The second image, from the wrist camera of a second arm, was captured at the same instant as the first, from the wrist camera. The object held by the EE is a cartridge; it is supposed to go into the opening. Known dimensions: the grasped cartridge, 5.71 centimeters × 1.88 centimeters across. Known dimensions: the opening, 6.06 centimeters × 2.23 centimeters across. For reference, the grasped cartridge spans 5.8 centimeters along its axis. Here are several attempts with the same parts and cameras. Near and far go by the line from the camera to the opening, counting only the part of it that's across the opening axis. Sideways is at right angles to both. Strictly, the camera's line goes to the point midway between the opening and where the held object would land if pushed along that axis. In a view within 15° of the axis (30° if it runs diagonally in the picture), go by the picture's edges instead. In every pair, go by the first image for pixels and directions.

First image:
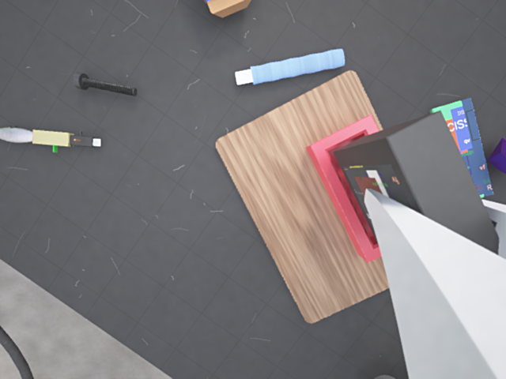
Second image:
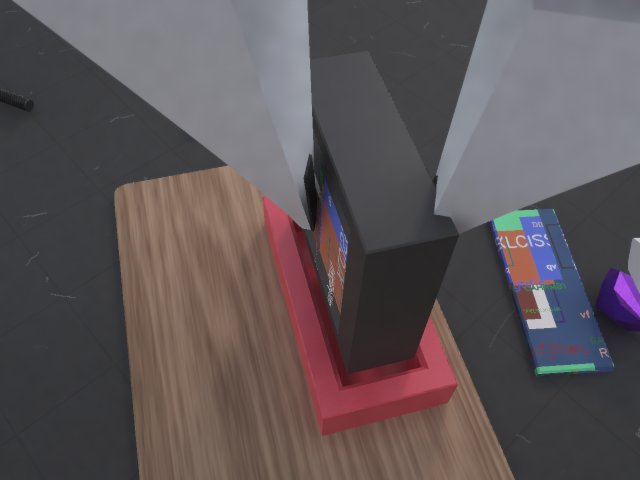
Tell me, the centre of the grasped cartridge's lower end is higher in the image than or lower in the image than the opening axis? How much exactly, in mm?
0.0 mm
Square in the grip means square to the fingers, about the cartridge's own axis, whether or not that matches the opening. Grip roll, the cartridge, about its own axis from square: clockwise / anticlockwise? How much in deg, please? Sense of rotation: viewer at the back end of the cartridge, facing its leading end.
Anticlockwise, 27°
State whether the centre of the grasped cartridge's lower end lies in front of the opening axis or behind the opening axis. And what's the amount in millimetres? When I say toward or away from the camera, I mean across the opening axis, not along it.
In front, 0.2 mm
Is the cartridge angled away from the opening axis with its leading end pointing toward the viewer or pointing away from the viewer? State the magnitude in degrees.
0°
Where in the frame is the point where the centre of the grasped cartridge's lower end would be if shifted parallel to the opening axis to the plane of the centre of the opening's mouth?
(369, 190)

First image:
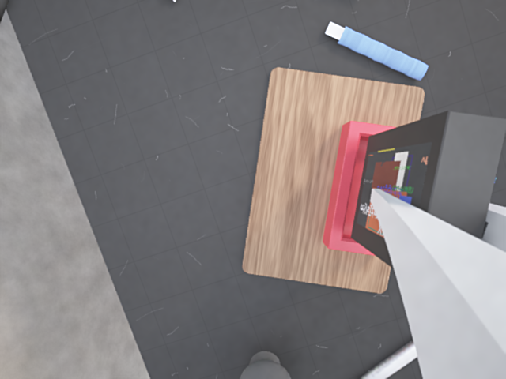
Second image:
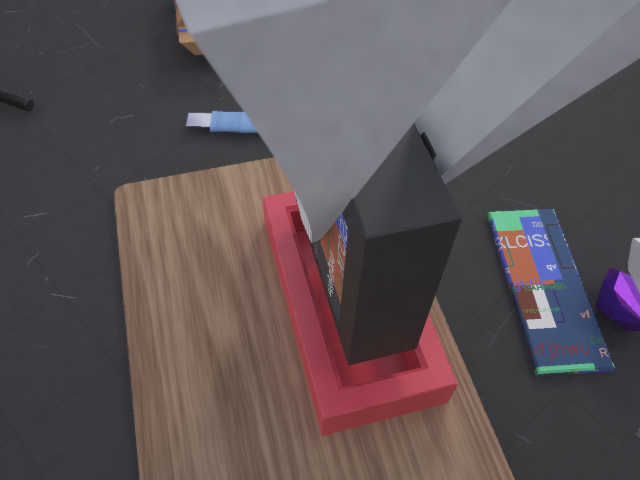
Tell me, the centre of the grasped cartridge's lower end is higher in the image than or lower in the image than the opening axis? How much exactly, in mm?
Higher, 0.8 mm
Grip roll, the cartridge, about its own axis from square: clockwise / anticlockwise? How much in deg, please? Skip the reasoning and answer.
Clockwise, 9°
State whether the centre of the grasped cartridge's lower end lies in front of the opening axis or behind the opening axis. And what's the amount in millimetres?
0.0 mm
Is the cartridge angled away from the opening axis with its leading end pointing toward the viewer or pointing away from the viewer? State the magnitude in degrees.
0°
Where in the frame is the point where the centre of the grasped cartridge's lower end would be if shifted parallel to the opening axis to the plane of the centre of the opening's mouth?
(371, 189)

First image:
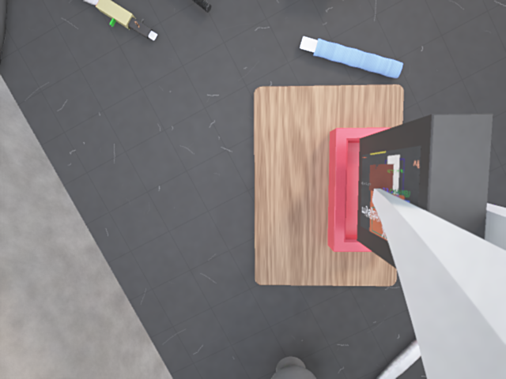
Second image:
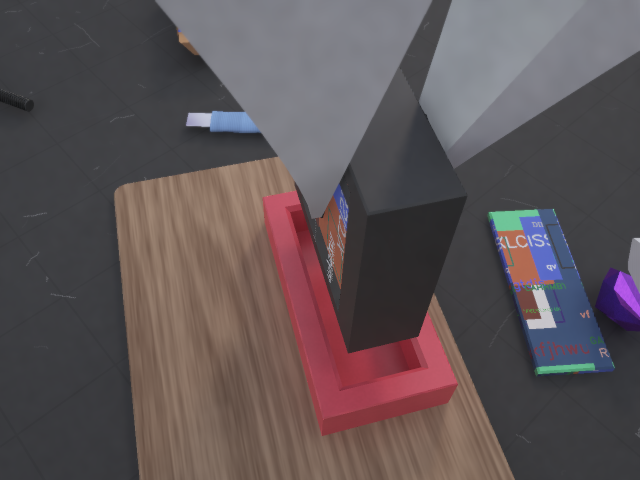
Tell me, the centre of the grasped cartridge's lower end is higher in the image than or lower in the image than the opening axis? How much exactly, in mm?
Higher, 1.4 mm
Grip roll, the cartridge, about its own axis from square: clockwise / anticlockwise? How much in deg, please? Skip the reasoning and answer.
0°
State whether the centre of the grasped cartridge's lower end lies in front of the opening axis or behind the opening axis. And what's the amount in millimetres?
In front, 0.4 mm
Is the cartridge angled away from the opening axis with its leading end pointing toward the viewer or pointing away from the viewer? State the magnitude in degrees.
0°
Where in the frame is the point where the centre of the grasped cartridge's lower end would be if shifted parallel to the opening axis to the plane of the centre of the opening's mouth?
(366, 188)

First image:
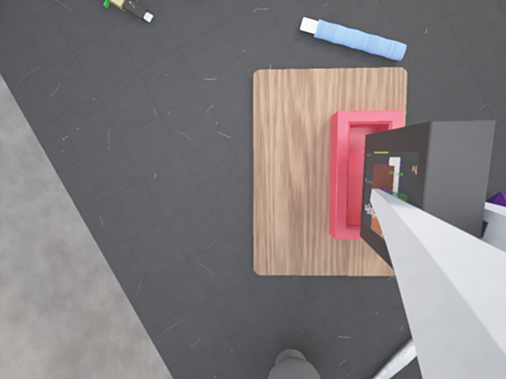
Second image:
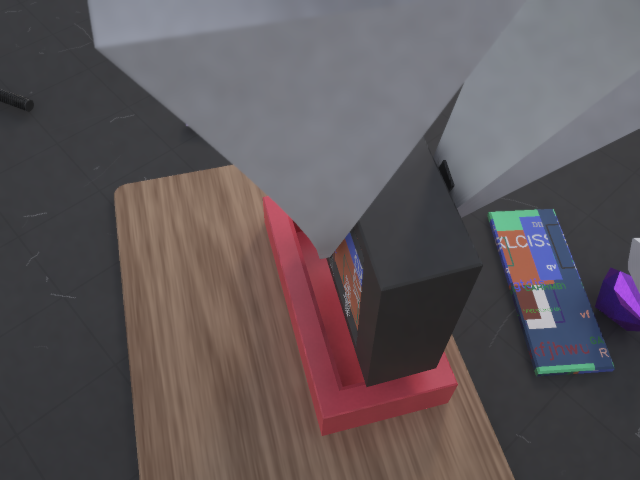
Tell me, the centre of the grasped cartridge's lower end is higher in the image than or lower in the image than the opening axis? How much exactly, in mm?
Lower, 5.5 mm
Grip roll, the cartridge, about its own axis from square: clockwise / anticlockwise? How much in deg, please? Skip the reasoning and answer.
0°
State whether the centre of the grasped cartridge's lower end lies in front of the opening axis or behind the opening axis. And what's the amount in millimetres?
Behind, 3.5 mm
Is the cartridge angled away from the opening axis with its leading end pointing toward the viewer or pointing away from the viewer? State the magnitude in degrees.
Away, 3°
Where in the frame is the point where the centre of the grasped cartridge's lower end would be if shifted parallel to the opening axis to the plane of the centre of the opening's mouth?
(373, 186)

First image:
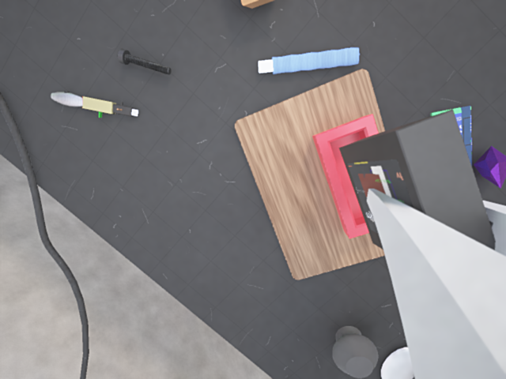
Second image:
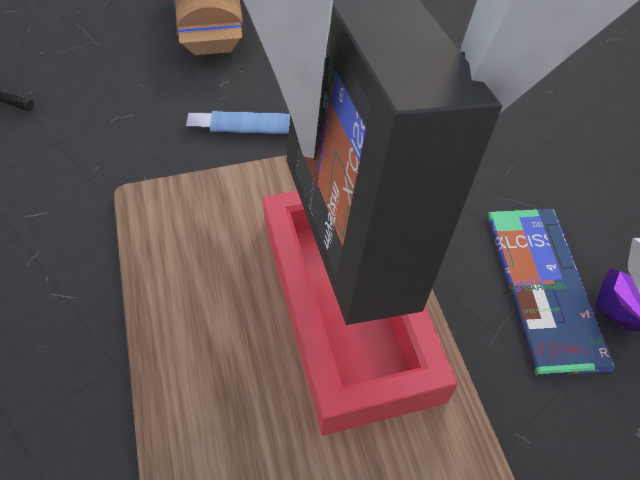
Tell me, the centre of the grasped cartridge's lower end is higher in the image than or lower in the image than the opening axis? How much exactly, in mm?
Lower, 2.1 mm
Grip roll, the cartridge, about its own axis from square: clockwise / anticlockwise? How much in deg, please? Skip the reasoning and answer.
Anticlockwise, 21°
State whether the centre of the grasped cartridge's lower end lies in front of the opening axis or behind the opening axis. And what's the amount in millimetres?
In front, 1.6 mm
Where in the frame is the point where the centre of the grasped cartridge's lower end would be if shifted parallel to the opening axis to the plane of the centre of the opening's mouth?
(356, 181)

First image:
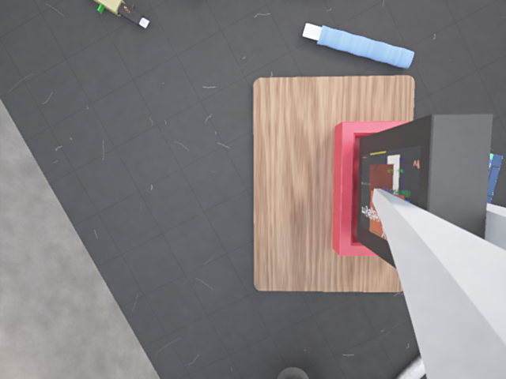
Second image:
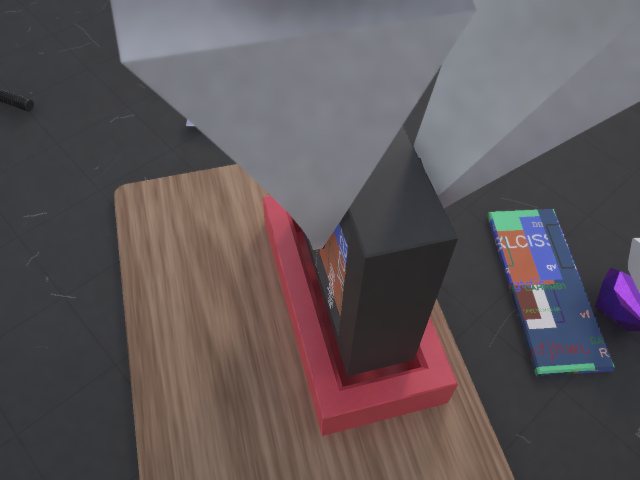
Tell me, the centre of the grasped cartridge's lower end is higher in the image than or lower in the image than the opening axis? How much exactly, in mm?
0.0 mm
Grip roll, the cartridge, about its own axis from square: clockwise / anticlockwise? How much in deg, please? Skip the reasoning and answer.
0°
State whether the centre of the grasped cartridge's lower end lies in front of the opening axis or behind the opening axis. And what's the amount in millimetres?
0.0 mm
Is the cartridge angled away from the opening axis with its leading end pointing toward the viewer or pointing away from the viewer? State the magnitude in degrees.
0°
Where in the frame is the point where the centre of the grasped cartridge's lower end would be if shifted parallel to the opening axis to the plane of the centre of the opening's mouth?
(374, 190)
